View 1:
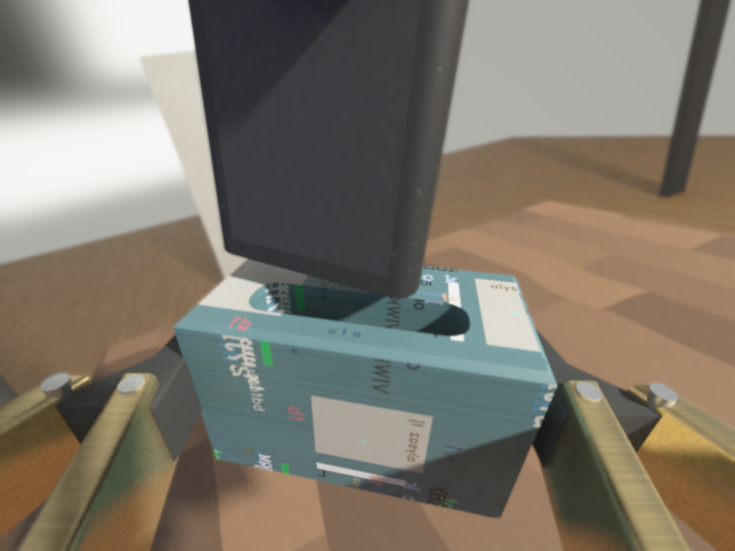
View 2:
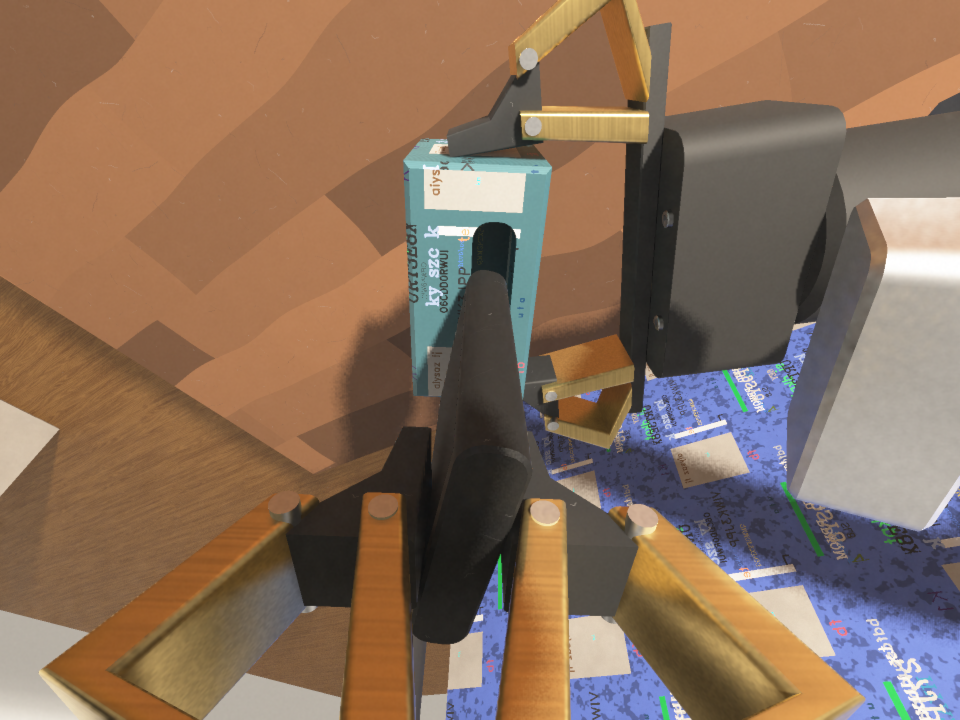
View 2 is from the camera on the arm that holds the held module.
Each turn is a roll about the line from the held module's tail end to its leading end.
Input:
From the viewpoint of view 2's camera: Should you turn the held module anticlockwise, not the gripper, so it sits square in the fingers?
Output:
Yes

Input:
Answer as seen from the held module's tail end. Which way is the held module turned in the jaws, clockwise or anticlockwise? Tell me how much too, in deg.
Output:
11° clockwise

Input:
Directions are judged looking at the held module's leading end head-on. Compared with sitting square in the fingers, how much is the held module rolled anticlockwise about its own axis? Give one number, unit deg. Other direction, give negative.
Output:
11
